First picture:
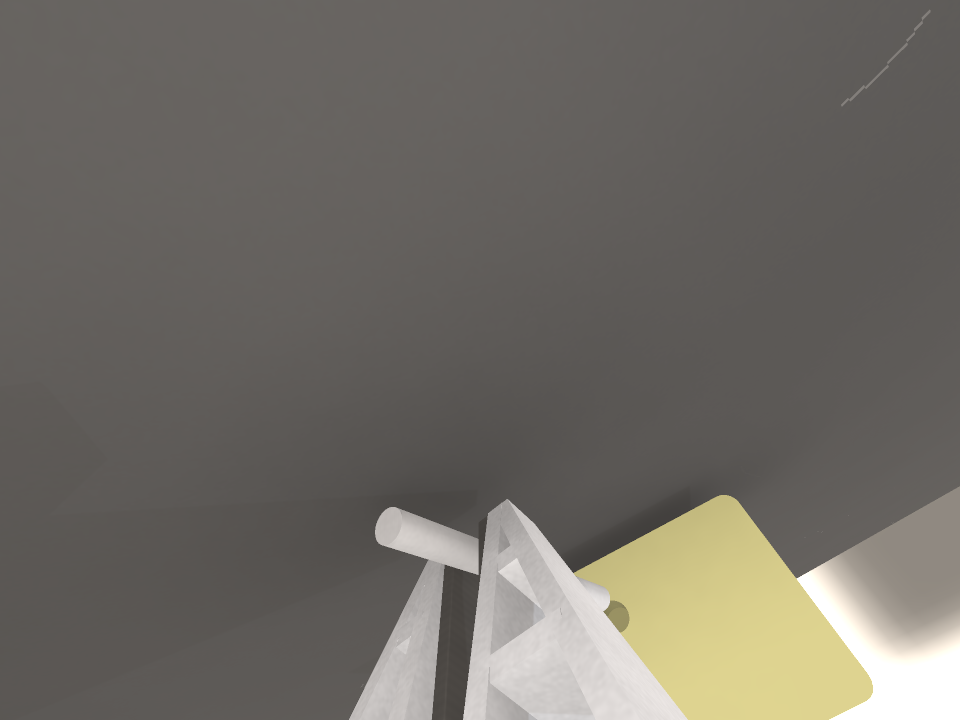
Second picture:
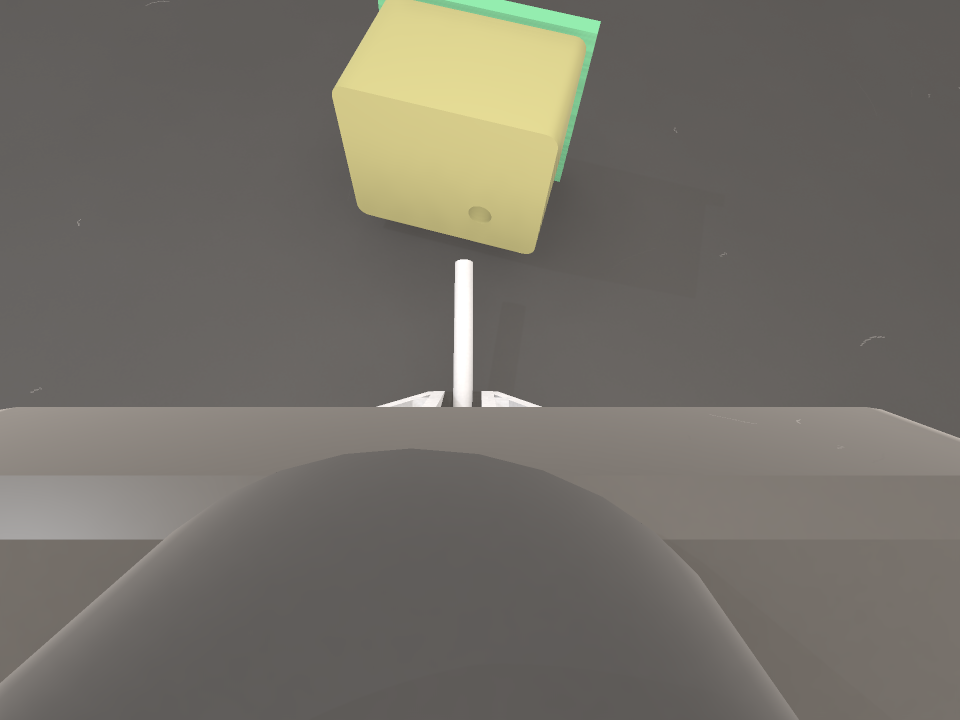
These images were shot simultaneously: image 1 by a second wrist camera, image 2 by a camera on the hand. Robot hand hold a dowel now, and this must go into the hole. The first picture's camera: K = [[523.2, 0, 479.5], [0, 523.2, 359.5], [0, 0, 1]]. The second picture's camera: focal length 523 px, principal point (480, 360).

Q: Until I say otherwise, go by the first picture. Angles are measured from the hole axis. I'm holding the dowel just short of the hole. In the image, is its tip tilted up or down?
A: Down
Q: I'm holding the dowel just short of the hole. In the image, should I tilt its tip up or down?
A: Up
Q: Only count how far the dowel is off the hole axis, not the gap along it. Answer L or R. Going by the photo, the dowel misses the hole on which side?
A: L
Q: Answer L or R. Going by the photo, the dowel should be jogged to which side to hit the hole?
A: R
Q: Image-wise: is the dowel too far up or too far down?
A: Too far up
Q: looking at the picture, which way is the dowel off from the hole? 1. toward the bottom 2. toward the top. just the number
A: 2
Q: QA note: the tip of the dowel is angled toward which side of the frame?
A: Right
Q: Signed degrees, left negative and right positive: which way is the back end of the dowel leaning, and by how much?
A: -18°
